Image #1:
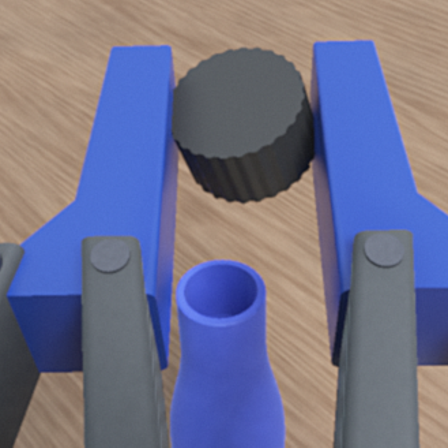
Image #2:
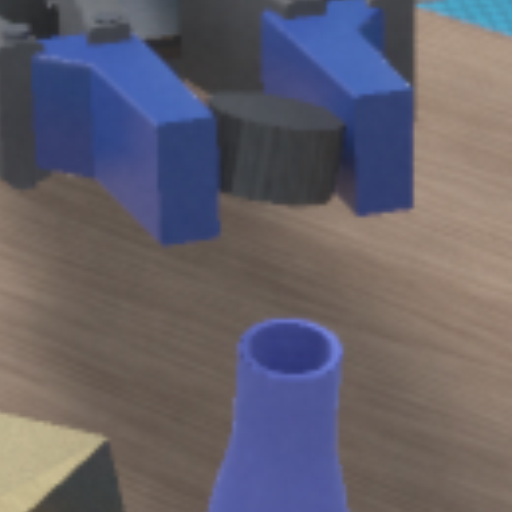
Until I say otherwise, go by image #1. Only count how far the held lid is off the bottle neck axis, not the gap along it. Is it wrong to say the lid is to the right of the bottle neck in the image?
No
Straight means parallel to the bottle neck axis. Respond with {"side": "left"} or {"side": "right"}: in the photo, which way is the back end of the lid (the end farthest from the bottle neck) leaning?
{"side": "left"}
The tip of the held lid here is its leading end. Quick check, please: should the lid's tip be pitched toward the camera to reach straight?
Yes
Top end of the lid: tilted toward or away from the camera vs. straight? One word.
toward
